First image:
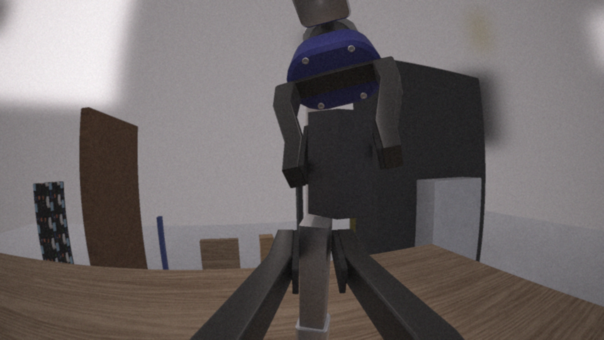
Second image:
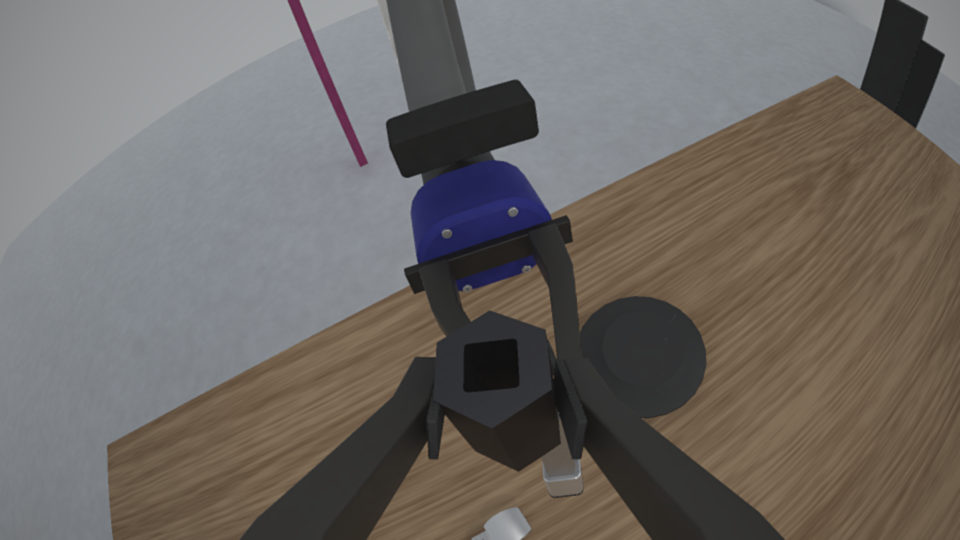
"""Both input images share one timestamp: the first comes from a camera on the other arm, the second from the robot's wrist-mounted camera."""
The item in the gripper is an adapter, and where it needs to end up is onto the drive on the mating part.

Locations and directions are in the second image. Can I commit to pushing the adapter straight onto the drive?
No. Tilt the adapter's back end 7.1° away from the camera, pivoting on its leading end. Shift the adapter 11.3 mm right and 5.8 mm away from the camera. Then push it straight on.
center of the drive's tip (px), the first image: [316, 221]
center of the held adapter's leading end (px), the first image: [340, 211]
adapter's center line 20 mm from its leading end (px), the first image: [341, 167]
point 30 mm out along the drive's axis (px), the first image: [317, 152]
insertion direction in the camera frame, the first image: [0.00, 0.98, 0.19]
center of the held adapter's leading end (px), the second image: [516, 425]
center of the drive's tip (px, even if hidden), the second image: [545, 403]
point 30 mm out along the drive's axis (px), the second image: [532, 353]
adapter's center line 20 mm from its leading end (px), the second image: [506, 402]
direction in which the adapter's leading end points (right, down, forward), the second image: [0.21, 0.63, 0.75]
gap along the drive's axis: 2.6 mm
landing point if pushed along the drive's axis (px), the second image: [518, 428]
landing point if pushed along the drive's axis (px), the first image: [340, 216]
